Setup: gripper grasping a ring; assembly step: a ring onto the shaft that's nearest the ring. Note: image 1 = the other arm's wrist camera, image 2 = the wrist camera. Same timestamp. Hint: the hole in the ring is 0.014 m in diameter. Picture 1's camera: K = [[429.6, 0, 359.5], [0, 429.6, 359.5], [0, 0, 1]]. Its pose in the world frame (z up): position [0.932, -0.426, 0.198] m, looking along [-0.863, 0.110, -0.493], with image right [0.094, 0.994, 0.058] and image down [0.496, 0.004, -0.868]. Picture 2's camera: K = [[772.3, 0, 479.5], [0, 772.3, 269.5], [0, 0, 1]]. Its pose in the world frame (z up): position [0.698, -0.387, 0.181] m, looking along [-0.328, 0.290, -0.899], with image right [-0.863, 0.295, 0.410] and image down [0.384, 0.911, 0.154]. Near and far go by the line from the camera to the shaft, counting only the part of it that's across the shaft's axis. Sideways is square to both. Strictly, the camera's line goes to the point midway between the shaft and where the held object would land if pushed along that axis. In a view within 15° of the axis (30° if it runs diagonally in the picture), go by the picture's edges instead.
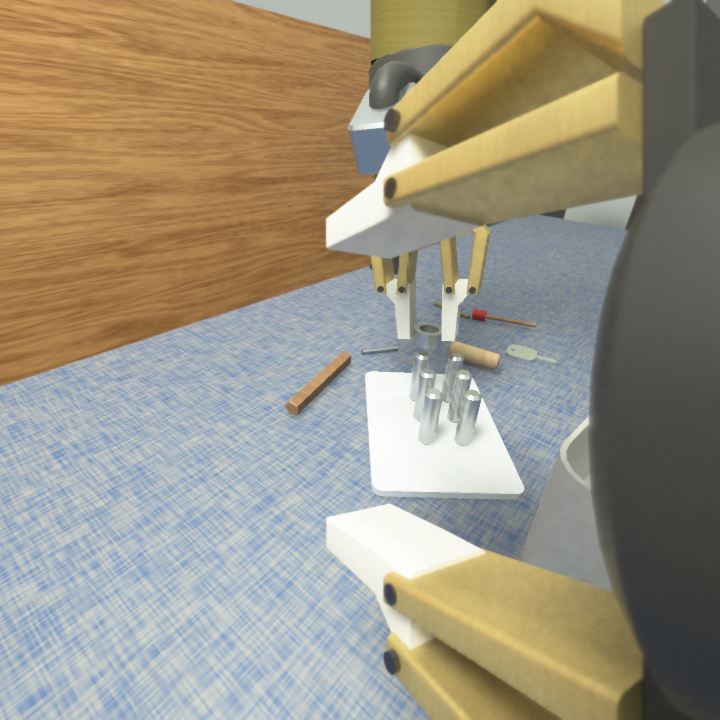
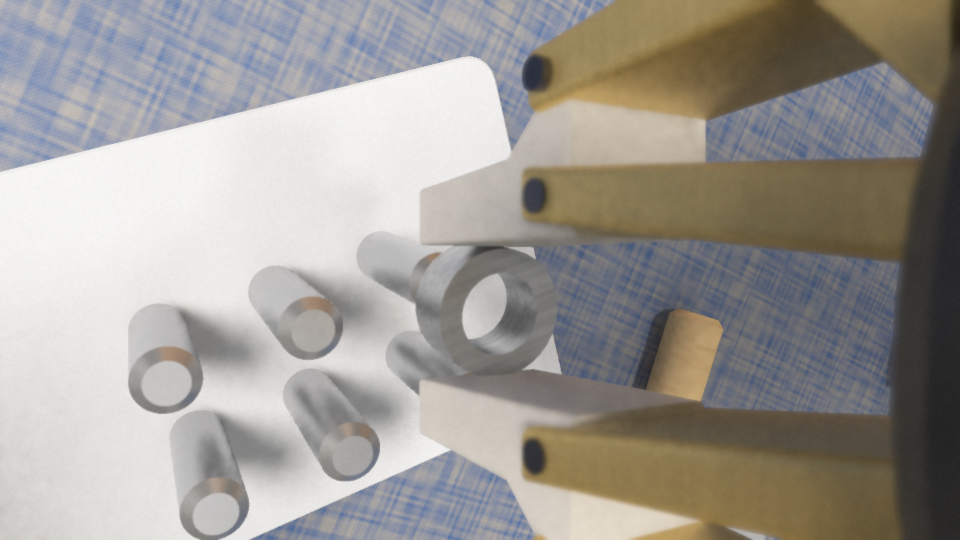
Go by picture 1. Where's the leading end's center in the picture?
[427, 342]
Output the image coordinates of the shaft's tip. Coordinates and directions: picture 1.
[422, 353]
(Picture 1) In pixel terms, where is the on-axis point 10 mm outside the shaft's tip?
[424, 341]
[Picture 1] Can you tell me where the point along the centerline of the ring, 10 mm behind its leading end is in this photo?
[428, 330]
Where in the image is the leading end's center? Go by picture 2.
[472, 301]
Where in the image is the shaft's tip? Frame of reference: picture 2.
[442, 284]
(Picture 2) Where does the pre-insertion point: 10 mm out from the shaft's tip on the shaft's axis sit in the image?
[462, 294]
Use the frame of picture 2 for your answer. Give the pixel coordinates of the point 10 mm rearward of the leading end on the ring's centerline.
[496, 312]
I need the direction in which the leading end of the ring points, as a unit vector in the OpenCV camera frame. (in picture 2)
[-0.42, -0.15, 0.90]
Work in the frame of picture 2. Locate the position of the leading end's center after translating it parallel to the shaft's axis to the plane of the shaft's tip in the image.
[455, 293]
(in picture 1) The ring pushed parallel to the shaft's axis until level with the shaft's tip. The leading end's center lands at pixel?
[425, 352]
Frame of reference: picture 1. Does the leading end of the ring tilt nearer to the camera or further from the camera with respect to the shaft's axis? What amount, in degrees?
1° nearer
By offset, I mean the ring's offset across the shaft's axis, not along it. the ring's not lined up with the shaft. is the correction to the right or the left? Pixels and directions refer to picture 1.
to the left
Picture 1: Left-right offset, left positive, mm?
-2.1 mm
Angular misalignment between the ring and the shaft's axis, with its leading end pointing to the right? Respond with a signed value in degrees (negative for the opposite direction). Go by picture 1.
0
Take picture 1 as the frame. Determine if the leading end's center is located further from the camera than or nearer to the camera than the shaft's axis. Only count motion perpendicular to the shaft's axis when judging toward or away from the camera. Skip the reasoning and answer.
further
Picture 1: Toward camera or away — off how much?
2.7 mm away from the camera.
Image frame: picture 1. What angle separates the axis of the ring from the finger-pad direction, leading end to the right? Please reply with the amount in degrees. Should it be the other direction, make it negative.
-9
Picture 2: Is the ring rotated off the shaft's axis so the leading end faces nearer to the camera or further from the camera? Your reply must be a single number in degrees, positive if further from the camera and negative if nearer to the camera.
0
